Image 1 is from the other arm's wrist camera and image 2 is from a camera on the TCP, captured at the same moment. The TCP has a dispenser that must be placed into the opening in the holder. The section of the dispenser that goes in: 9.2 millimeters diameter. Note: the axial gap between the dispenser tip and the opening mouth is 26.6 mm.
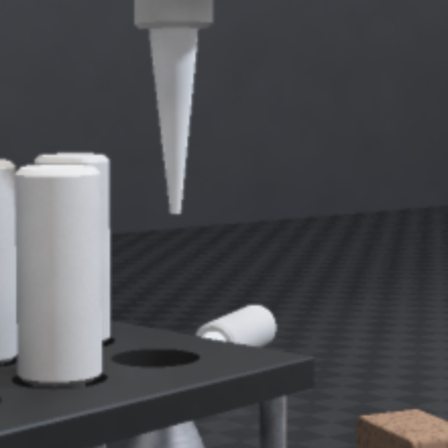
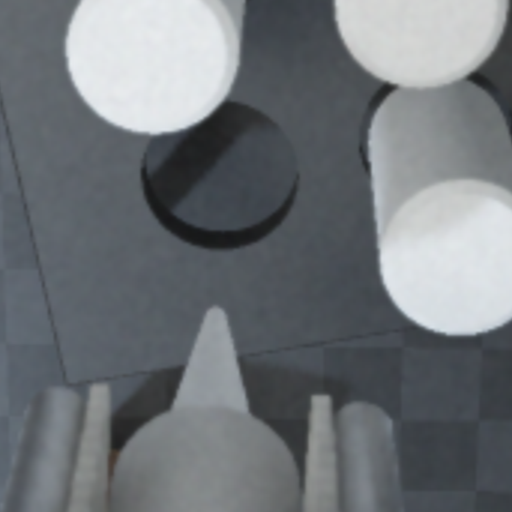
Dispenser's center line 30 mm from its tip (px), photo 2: (207, 459)
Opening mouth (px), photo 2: (220, 176)
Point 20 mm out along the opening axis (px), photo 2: (212, 240)
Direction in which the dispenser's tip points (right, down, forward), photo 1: [0.01, 1.00, 0.05]
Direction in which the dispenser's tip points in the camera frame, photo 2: [-0.04, -0.31, 0.95]
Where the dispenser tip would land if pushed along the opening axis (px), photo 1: (176, 353)
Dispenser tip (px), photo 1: (175, 213)
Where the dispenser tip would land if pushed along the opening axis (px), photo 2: (226, 221)
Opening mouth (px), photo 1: (155, 357)
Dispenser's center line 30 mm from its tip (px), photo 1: (173, 52)
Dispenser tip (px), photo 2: (215, 316)
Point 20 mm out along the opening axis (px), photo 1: (154, 250)
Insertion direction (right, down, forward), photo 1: [0.00, 1.00, 0.07]

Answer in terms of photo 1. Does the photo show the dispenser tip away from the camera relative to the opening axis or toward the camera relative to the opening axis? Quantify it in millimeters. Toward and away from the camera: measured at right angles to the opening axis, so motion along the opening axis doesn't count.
Away, 3.4 mm
